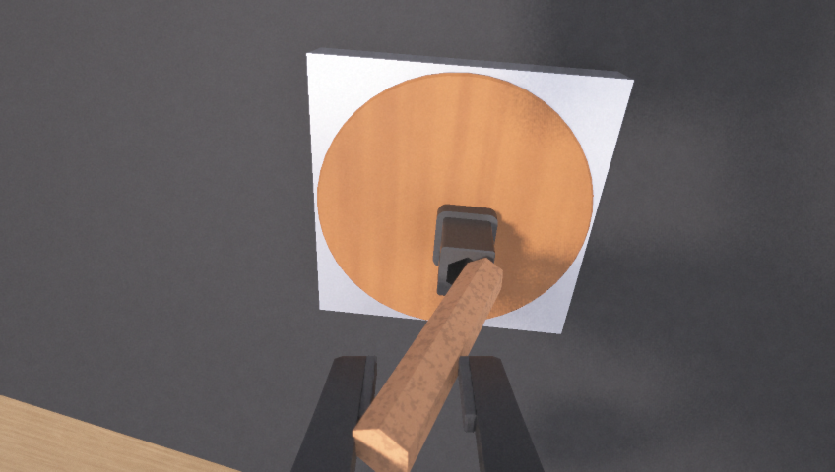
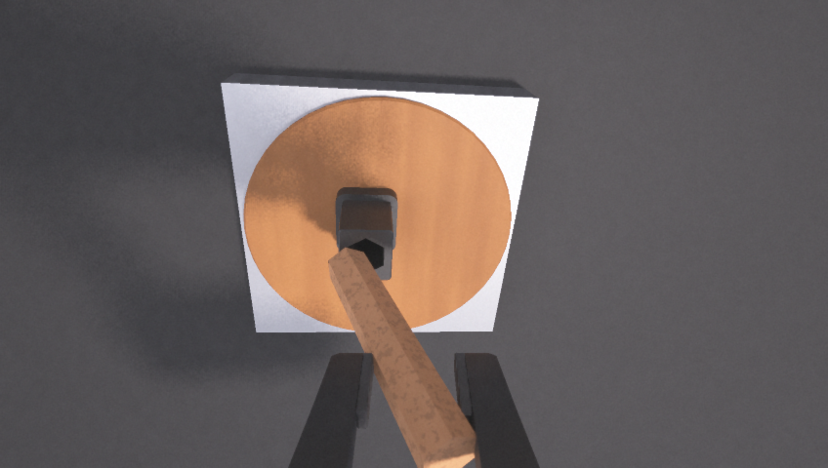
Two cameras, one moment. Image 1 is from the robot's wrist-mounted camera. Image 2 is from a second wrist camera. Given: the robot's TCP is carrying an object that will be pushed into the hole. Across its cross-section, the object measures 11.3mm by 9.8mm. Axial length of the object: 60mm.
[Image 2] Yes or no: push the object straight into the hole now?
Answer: No. Swing the object's tail end 19° to the left, pivoting on its leading end. Twist it 4° clockwise, as seen from its tail end. Shift the object 5 mm to the right and 2 mm toward the viewer. Then slide it straight in.
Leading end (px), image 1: [484, 275]
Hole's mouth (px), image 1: [465, 274]
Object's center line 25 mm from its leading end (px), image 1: [452, 329]
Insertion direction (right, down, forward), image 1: [0.08, -0.48, 0.87]
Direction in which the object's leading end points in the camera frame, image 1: [0.40, -0.41, 0.82]
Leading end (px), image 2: [346, 264]
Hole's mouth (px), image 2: [365, 256]
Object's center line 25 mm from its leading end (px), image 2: [378, 324]
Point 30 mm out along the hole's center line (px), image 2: [363, 332]
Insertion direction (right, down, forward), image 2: [-0.08, -0.49, 0.87]
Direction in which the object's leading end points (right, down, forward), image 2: [-0.40, -0.48, 0.78]
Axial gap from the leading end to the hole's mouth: 2 mm
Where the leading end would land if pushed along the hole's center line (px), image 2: [347, 261]
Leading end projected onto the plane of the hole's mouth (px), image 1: [484, 271]
